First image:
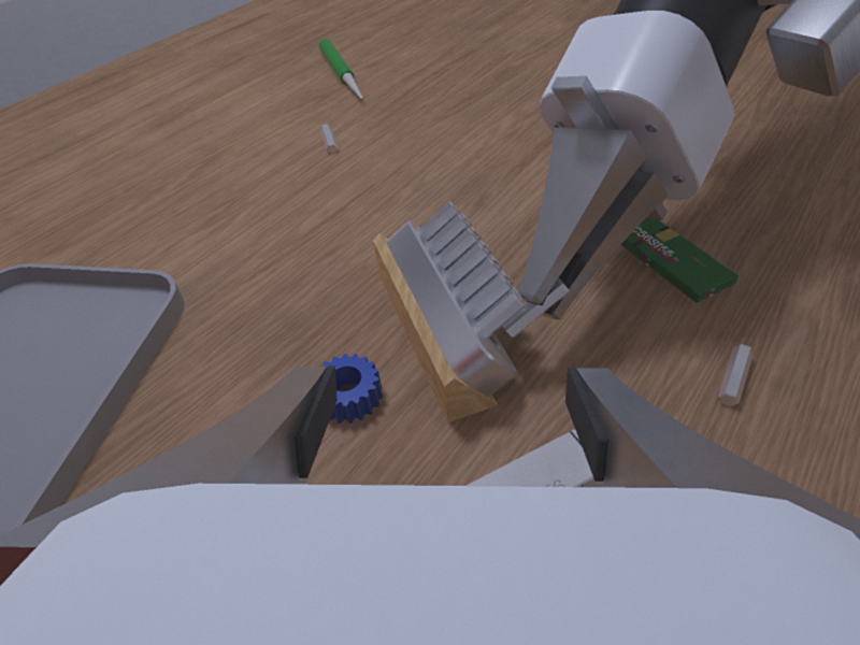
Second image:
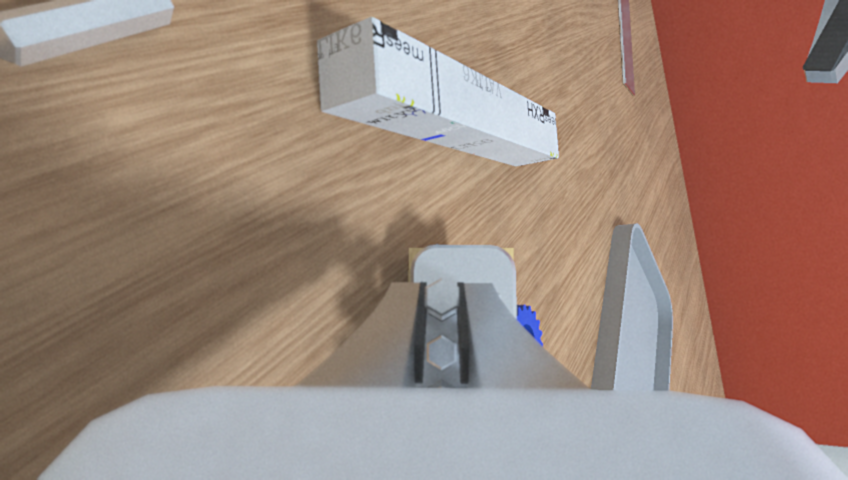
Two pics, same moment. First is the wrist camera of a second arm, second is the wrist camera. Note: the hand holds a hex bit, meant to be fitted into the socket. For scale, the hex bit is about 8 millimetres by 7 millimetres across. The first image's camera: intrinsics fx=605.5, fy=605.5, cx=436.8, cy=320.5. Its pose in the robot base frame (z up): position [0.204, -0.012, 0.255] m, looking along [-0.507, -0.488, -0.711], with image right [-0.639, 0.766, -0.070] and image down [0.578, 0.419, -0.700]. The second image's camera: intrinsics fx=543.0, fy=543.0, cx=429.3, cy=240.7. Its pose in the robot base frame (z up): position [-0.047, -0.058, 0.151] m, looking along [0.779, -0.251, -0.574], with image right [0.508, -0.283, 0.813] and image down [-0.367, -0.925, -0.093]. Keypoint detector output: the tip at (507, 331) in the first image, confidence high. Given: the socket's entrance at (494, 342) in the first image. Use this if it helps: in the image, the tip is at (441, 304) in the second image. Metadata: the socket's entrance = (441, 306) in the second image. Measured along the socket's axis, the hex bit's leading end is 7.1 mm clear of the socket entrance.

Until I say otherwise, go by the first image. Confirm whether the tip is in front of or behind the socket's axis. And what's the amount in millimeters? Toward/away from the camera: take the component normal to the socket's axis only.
0.0 mm

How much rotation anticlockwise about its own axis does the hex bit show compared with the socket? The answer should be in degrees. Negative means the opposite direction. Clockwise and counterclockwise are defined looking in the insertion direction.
0
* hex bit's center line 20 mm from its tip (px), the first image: (544, 300)
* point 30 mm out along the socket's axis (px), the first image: (550, 295)
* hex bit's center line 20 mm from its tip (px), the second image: (441, 299)
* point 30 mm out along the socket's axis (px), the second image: (441, 299)
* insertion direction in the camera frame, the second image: [0.02, 0.17, 0.99]
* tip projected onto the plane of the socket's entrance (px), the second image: (441, 306)
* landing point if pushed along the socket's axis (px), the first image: (494, 342)
